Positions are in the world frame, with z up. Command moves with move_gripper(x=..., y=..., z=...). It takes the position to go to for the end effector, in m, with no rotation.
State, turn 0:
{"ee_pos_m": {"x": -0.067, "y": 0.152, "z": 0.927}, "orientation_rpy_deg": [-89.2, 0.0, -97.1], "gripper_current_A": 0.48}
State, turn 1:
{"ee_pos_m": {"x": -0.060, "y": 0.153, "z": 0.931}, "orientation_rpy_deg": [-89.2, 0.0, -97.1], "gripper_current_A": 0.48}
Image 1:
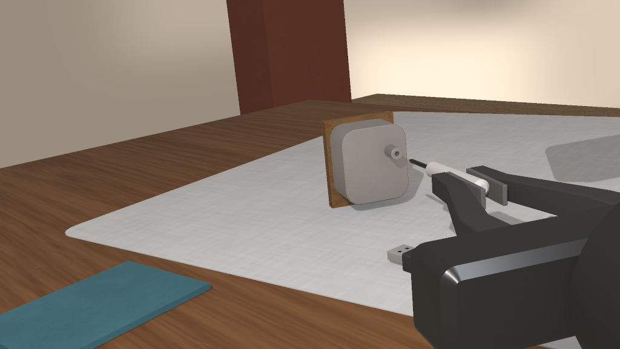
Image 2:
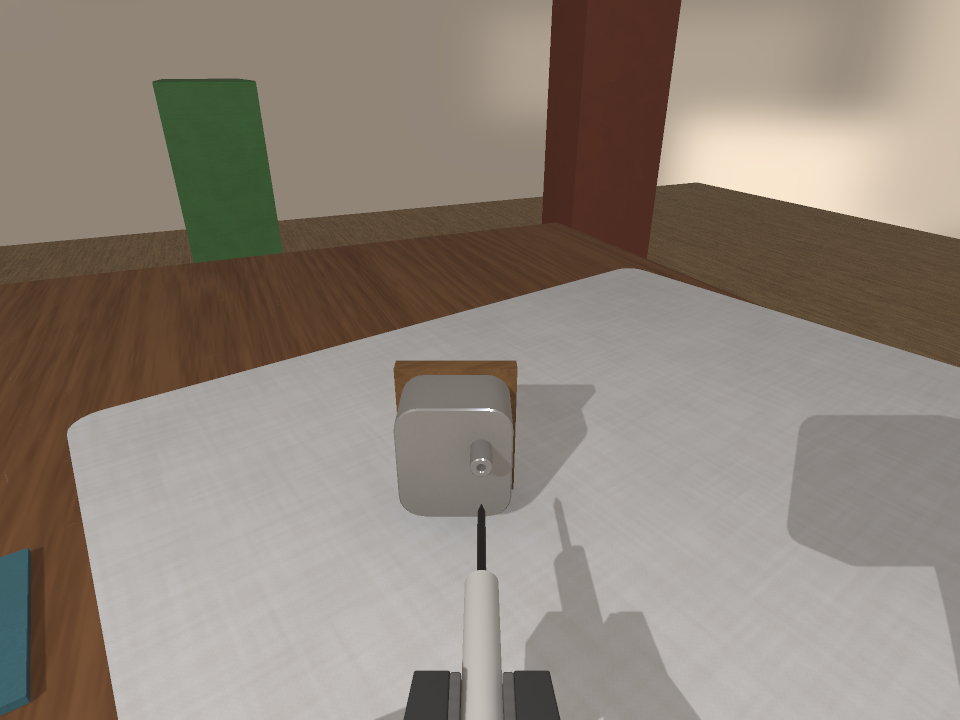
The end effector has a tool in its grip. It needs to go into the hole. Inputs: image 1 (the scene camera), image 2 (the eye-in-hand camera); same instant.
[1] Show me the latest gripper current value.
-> 0.48 A

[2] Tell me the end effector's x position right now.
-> -0.060

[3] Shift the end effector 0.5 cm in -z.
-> move_gripper(x=-0.060, y=0.153, z=0.926)

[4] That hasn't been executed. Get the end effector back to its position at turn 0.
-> move_gripper(x=-0.067, y=0.152, z=0.927)
